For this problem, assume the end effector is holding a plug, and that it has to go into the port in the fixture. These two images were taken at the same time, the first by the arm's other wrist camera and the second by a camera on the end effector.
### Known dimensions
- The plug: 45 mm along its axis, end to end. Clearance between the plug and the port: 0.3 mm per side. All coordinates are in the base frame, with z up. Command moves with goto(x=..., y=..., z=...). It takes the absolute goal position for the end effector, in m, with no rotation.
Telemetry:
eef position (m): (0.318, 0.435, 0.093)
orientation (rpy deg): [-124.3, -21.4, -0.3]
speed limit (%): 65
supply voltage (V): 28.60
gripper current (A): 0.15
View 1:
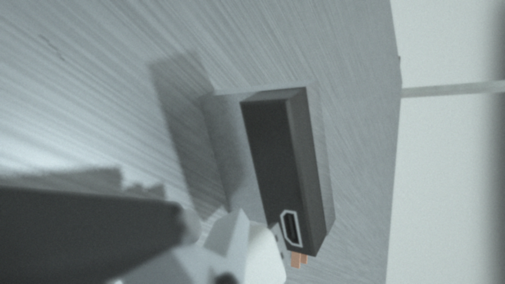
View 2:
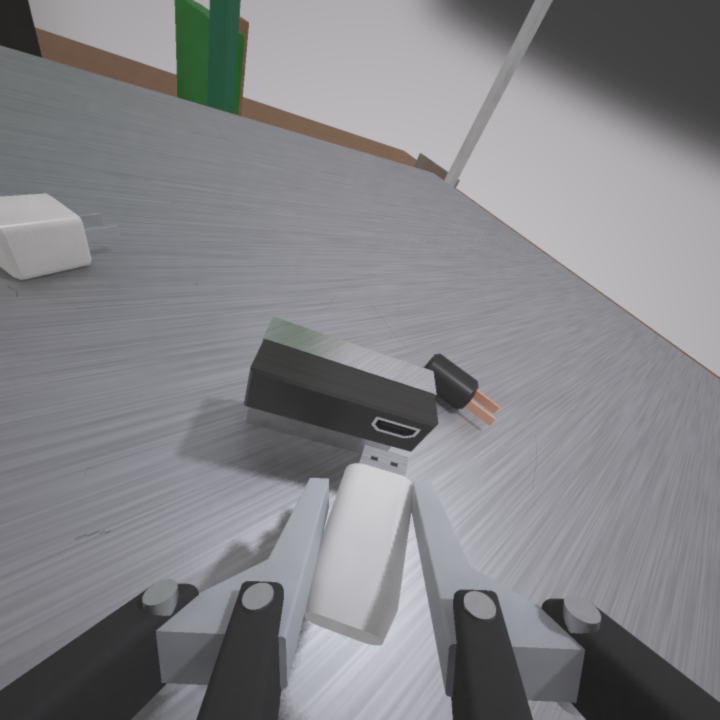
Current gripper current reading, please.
0.15 A
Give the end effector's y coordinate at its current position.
0.435
